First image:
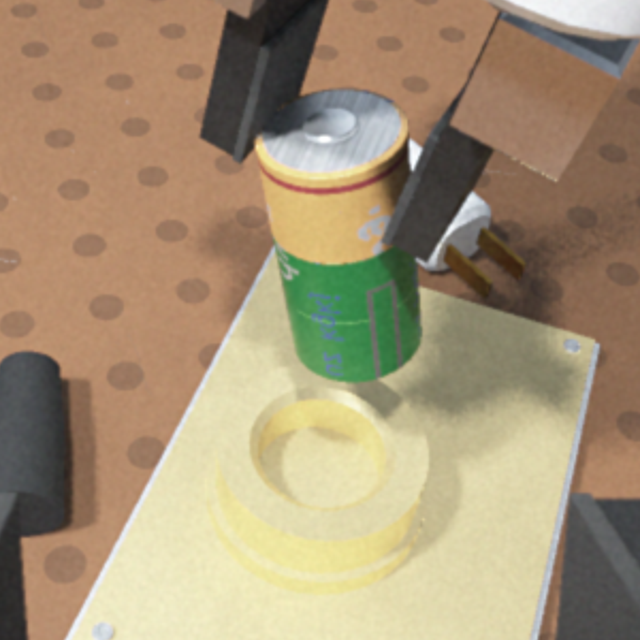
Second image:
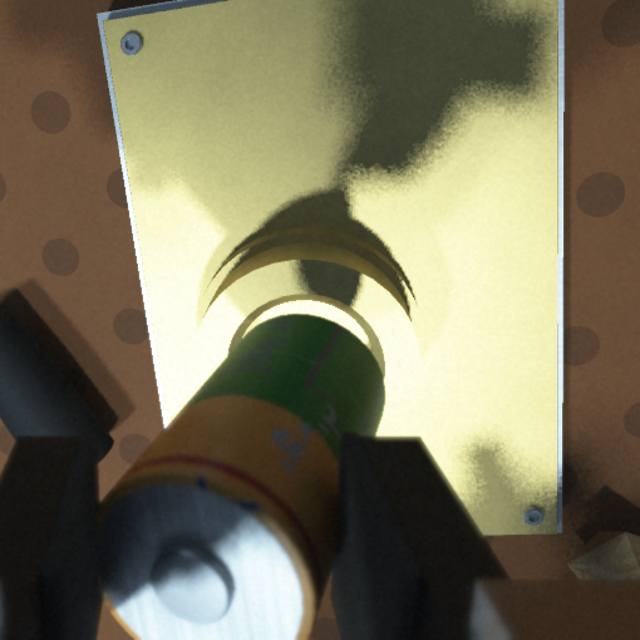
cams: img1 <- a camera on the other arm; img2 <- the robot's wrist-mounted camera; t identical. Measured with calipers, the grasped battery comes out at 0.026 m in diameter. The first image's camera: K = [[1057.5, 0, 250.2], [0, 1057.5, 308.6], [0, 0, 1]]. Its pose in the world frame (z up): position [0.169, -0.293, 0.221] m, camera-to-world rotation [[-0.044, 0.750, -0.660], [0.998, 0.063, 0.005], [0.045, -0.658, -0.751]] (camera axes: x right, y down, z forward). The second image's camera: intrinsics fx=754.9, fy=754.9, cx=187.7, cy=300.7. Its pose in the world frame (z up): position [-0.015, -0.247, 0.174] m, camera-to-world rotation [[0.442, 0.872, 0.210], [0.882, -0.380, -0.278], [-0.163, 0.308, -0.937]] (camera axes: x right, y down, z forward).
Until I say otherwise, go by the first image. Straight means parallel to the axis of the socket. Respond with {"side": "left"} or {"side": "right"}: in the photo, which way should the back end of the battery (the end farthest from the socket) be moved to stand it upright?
{"side": "right"}
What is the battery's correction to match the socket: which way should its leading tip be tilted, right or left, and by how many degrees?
Left, 12.3 degrees
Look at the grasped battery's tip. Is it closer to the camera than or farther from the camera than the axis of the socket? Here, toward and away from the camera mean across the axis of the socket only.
farther
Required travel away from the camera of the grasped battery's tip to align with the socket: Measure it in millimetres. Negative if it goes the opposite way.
-8.4
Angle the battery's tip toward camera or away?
away
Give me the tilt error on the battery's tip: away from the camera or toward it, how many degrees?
Toward the camera, 2.5°
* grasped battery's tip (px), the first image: (357, 335)
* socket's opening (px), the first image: (322, 446)
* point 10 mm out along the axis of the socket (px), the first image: (327, 419)
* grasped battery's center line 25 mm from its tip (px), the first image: (345, 241)
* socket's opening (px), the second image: (304, 368)
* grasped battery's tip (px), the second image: (305, 387)
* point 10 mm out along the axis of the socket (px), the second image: (303, 389)
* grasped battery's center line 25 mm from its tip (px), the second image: (261, 463)
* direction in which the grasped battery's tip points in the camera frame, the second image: [0.37, -0.31, 0.87]
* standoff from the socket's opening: 28.5 mm
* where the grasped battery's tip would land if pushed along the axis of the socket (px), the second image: (307, 327)
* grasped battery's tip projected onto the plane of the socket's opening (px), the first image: (341, 417)
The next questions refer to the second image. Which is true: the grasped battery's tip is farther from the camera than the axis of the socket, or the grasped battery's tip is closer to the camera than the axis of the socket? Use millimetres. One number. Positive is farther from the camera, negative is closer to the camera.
-8.8
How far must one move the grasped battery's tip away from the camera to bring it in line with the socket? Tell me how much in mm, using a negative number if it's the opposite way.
8.8
